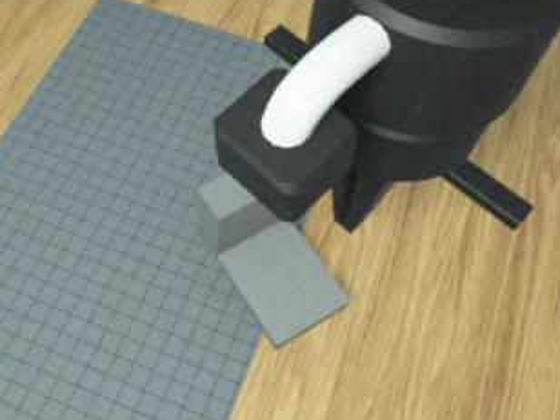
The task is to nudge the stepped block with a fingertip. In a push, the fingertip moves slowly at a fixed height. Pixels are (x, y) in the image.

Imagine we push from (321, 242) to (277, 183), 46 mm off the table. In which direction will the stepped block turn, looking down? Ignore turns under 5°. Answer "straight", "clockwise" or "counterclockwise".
counterclockwise
